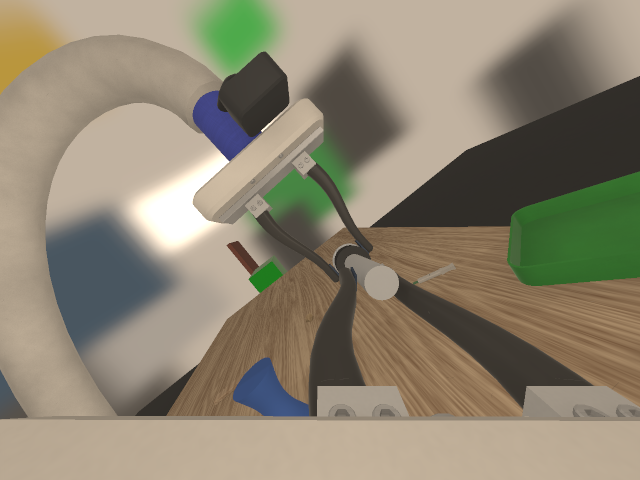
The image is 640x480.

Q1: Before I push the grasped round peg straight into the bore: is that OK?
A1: Yes. It's lined up and straight, so guide it straight in.
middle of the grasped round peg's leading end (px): (354, 263)
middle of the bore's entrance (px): (354, 263)
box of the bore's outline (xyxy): [344, 253, 363, 273]
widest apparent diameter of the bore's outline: 20 px
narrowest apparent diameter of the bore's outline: 19 px
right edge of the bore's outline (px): (363, 263)
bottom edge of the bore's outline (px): (354, 273)
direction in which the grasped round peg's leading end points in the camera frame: [0.01, 0.02, 1.00]
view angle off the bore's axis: 11.0°
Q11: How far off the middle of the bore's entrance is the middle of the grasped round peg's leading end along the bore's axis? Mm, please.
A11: Unclear when looking along the axis: roughly 0 to 14 mm. A look from the side would settle it.
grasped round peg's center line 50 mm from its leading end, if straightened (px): (367, 272)
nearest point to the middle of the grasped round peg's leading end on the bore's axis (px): (354, 263)
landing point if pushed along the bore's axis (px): (354, 263)
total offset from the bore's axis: 0.0 mm
